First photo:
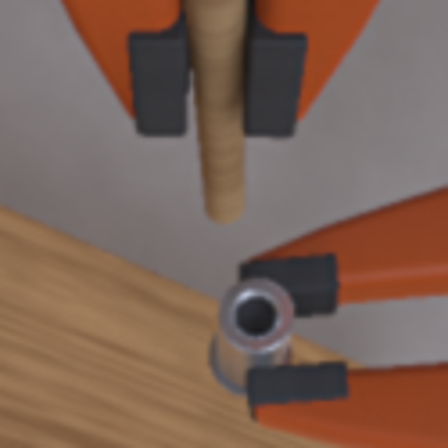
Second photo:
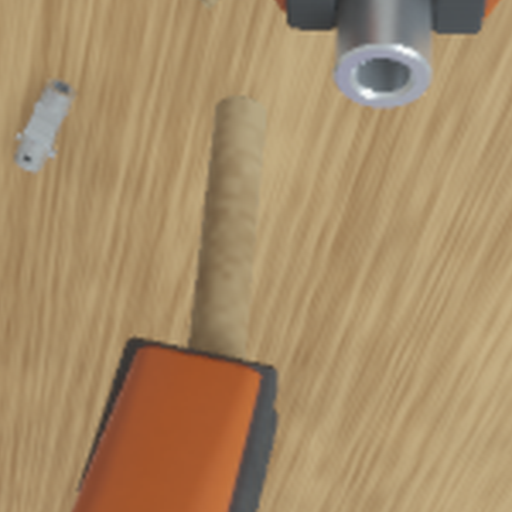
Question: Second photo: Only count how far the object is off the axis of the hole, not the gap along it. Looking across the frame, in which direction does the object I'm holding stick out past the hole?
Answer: To the left.

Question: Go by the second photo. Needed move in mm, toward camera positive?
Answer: 5 mm

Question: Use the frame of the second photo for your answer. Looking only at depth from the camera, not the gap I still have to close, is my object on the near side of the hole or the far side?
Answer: It's on the far side.

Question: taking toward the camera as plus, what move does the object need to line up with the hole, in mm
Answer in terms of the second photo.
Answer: +5 mm

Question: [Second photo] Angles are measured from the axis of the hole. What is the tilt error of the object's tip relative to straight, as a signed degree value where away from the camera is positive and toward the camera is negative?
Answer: -1.8°

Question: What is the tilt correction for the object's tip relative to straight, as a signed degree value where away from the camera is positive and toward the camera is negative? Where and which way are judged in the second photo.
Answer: +1.8°
